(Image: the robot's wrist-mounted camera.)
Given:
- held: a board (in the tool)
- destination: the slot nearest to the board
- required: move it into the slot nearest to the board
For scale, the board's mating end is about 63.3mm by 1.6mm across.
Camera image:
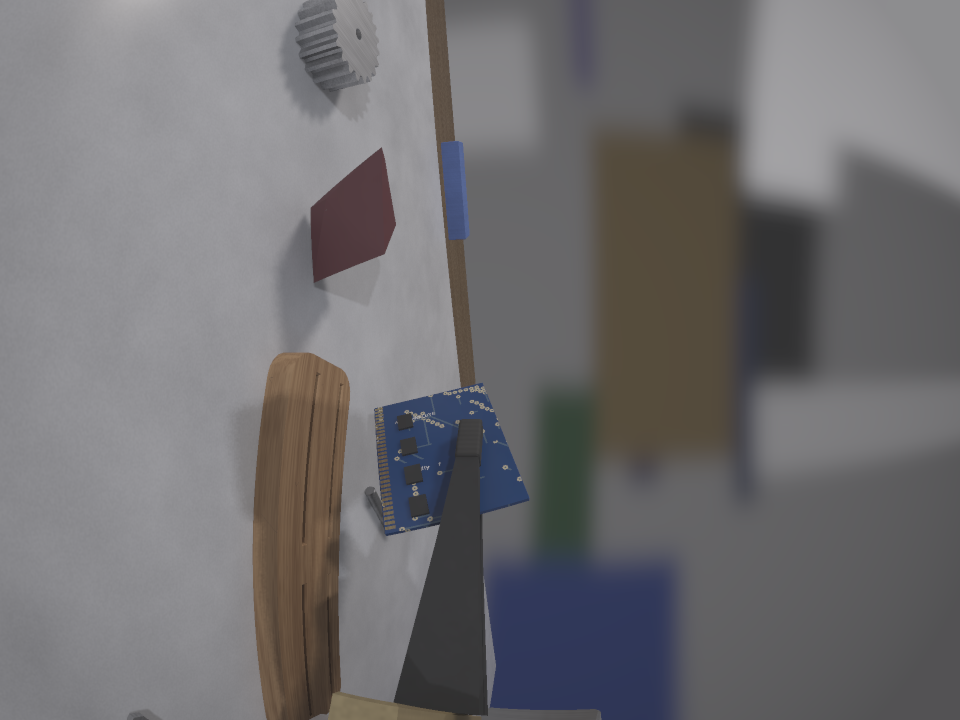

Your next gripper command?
Tilt the board's tail end 18° toward the bottom of the picture and 12° nearer to the camera, pivoting on its leading end. Twist it 37° anticlockwise, as seen from its tail end. Move the board 0.9 mm toward the bottom of the picture and 3.0 mm further from the camera. Then push it straight in.
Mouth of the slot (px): (334, 461)
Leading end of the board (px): (378, 464)
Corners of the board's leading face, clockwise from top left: (374, 410), (375, 412), (385, 533), (384, 531)
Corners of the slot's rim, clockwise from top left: (340, 386), (342, 387), (331, 535), (328, 535)
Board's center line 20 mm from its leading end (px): (428, 452)
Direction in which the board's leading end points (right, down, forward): [-0.96, 0.23, -0.13]
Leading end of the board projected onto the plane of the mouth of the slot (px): (330, 458)
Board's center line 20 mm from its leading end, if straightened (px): (427, 468)
